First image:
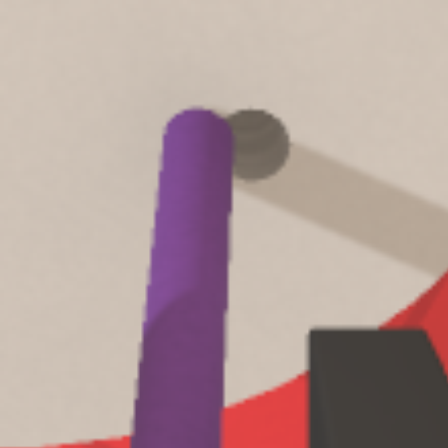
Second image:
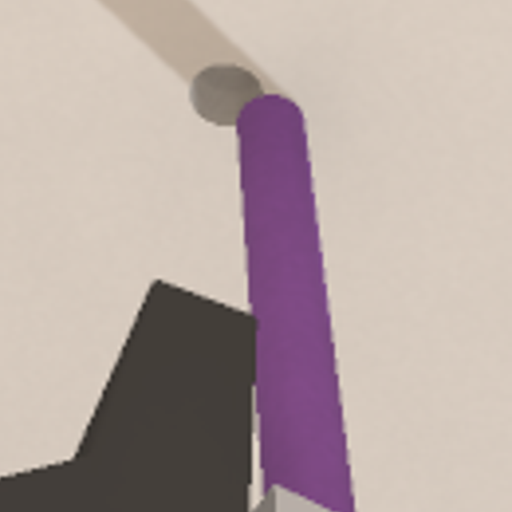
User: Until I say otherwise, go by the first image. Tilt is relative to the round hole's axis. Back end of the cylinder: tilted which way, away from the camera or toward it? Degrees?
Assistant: Away from the camera, 5°

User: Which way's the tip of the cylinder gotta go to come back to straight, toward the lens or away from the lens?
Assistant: Away

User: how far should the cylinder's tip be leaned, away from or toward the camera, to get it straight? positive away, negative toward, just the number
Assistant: +5°

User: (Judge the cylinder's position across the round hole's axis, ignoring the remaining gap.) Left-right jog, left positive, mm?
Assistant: -3 mm

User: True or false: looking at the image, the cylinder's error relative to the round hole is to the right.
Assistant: False

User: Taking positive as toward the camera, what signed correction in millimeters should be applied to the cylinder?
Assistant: -1 mm

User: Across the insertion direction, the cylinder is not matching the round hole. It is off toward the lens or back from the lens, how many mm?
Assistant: Toward the lens, 1 mm.

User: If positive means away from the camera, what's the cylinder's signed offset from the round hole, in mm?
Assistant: -1 mm

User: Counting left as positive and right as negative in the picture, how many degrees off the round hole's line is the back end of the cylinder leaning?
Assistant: 6°
